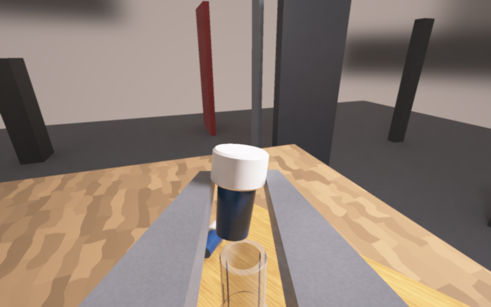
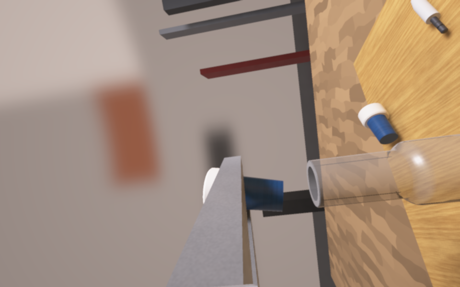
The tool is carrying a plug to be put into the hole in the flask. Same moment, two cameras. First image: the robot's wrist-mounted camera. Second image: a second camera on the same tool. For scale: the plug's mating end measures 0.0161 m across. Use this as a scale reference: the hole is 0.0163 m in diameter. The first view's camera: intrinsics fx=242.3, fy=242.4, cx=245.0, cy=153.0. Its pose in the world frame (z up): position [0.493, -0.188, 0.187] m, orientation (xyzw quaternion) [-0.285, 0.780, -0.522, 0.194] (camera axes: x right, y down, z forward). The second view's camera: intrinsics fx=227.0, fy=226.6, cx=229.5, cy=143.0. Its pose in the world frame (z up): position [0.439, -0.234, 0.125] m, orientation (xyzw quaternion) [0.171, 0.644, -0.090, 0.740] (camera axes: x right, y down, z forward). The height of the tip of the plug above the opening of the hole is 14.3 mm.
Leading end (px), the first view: [232, 231]
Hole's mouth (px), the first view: [243, 255]
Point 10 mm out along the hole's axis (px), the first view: [243, 237]
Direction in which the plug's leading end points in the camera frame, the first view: [-0.11, 0.97, 0.23]
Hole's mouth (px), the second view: [312, 183]
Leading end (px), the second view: [282, 195]
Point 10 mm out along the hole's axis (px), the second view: [290, 186]
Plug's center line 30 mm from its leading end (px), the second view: [221, 190]
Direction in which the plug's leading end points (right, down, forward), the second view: [0.98, 0.04, -0.19]
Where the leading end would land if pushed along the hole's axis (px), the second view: [313, 192]
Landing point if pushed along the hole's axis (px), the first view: [232, 256]
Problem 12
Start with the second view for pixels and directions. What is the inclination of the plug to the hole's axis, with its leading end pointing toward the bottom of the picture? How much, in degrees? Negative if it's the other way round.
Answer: 11
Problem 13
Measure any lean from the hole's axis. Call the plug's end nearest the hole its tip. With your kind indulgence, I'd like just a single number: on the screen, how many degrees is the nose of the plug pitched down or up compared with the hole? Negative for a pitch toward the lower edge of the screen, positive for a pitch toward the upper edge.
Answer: -11°
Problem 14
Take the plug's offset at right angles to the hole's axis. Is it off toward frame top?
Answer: No
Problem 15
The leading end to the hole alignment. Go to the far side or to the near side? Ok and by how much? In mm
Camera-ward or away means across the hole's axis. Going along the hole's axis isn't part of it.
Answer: Near side, 2.4 mm
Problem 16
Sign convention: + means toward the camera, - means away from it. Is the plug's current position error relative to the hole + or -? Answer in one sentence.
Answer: The error is -.
